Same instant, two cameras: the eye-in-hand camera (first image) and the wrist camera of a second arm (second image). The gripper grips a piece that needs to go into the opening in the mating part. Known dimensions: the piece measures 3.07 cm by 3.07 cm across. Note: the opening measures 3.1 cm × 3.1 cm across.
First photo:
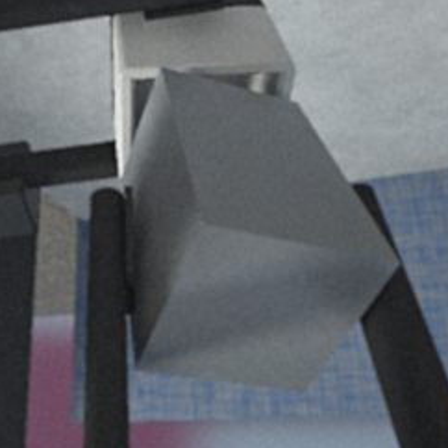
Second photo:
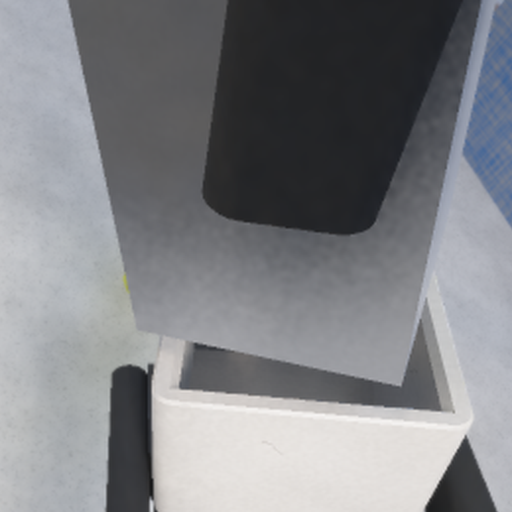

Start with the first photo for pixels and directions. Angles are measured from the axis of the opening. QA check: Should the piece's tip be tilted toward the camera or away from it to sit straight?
The tip should be tilted 7° toward the camera.
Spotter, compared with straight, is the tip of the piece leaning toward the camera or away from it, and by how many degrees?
Away from the camera, 7°
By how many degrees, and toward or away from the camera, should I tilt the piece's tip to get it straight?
7 degrees, toward the camera.
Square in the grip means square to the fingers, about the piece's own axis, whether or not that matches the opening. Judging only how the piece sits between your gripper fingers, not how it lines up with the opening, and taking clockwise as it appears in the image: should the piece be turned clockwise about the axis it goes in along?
No
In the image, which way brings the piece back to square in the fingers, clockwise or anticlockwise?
anticlockwise
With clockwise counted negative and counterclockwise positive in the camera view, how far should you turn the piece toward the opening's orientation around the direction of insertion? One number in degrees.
+18°
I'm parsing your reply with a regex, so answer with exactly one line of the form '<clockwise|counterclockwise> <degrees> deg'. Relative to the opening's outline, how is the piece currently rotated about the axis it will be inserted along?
clockwise 18 deg
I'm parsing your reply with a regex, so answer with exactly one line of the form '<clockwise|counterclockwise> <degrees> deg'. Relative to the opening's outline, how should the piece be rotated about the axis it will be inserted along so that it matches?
counterclockwise 18 deg
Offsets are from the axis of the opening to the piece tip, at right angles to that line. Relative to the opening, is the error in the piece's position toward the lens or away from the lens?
Toward the lens
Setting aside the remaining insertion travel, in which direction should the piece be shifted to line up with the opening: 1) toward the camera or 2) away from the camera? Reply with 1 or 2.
2
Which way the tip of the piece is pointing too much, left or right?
It points too much to the left.
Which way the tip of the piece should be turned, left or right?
It should be turned to the right.
